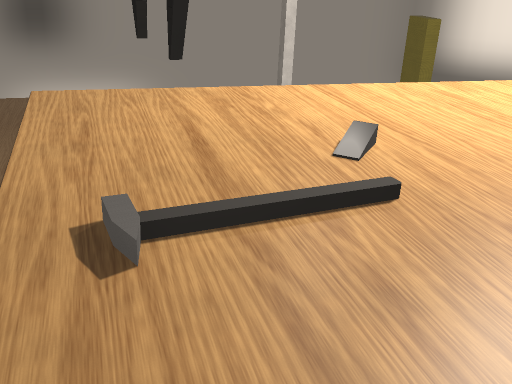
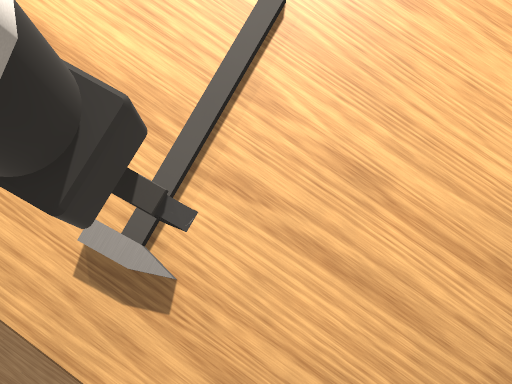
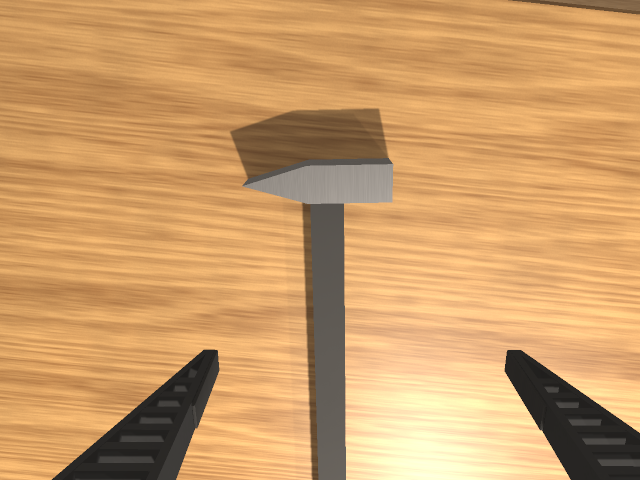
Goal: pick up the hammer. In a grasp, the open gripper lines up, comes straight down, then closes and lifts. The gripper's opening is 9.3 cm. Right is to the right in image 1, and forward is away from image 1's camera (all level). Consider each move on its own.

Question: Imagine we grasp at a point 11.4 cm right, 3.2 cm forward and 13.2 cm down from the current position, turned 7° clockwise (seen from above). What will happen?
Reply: It swings in the fingers, since they grip too far from its center of mass.

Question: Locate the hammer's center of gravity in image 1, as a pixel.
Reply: (151, 220)

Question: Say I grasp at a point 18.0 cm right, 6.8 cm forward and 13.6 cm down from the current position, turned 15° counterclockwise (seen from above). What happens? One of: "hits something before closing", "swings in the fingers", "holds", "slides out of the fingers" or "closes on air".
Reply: swings in the fingers

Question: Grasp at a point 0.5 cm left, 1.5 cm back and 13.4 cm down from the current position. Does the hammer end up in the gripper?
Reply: Yes.
